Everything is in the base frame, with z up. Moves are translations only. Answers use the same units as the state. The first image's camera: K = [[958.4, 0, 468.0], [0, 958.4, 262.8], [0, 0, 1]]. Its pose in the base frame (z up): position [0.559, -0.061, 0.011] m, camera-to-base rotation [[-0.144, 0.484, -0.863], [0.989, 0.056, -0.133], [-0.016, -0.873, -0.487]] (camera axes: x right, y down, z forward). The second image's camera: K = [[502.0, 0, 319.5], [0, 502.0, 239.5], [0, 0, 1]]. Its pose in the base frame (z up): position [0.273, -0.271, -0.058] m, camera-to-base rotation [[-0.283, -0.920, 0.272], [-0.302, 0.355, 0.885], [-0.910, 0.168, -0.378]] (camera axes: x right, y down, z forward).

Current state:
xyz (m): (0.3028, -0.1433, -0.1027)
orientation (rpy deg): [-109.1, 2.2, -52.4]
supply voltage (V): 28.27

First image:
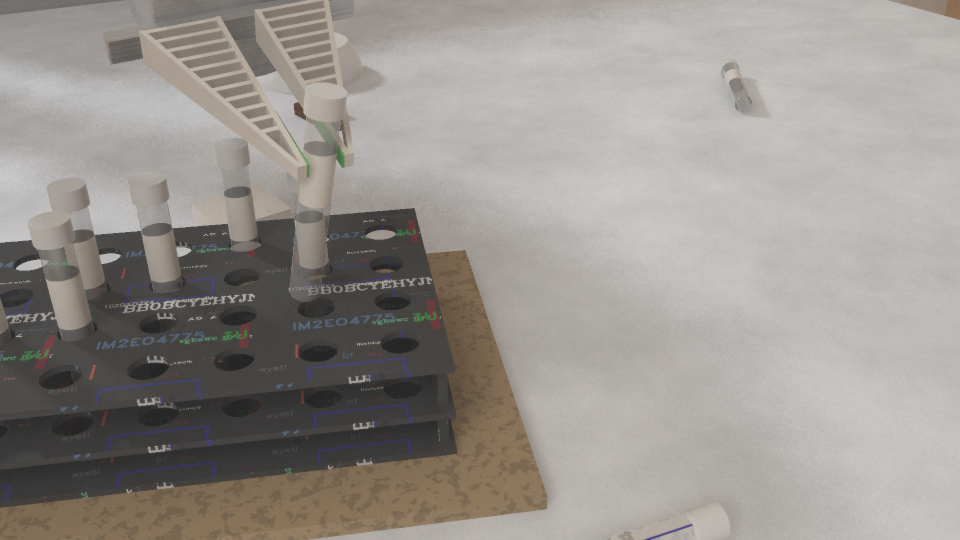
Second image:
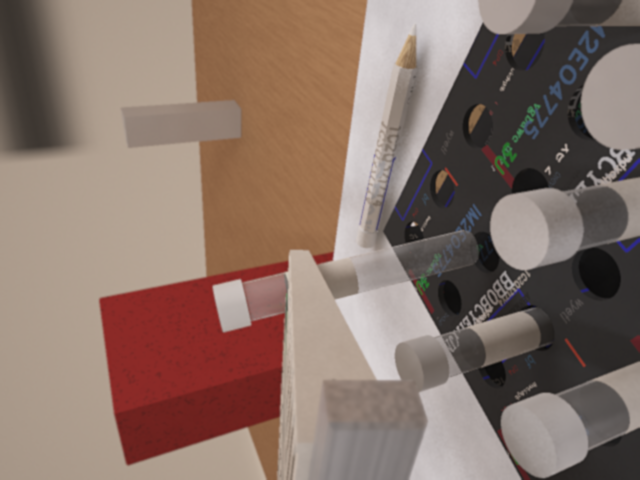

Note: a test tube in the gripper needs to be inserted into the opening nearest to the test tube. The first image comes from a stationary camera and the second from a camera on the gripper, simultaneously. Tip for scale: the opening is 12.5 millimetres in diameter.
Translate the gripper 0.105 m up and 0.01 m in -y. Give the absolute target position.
(0.3028, -0.1533, 0.0023)
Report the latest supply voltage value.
28.27 V
